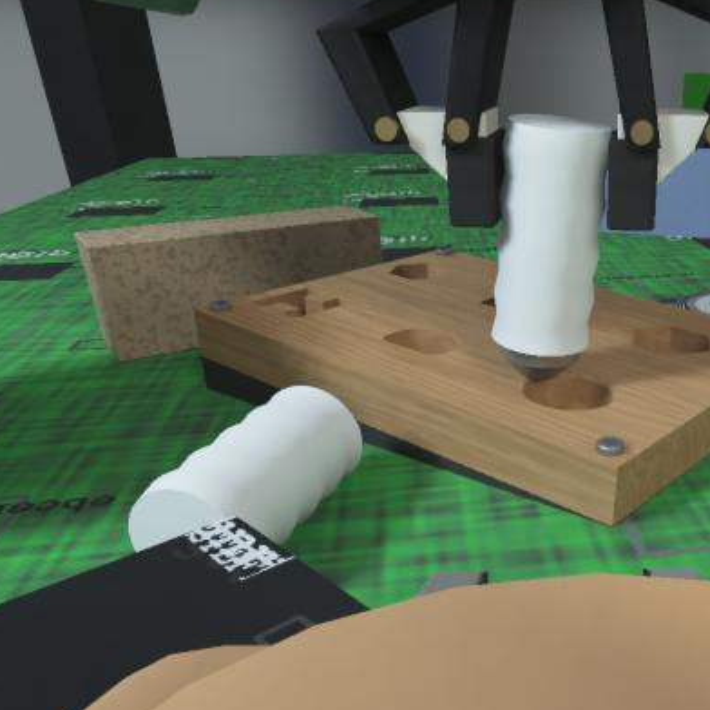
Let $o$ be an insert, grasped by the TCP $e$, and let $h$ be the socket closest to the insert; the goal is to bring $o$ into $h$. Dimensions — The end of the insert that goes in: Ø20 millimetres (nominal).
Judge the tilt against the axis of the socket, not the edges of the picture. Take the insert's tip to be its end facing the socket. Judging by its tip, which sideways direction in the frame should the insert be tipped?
Right
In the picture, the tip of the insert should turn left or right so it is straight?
right
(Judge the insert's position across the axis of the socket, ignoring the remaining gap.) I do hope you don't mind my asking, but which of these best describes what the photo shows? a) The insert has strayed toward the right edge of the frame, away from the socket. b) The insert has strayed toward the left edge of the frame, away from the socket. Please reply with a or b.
b
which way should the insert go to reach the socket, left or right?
right
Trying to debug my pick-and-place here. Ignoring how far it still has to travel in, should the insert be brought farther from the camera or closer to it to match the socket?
Closer
